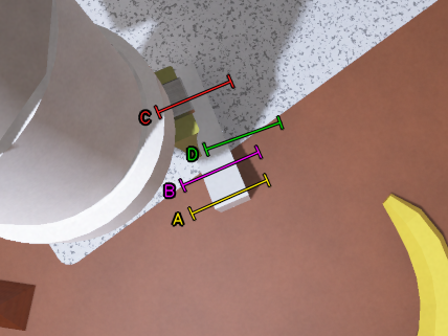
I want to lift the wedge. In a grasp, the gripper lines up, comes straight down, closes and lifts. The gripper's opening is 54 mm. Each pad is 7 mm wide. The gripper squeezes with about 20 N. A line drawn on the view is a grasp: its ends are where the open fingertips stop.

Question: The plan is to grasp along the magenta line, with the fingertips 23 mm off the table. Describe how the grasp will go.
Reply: It's held firmly, and lifts cleanly.
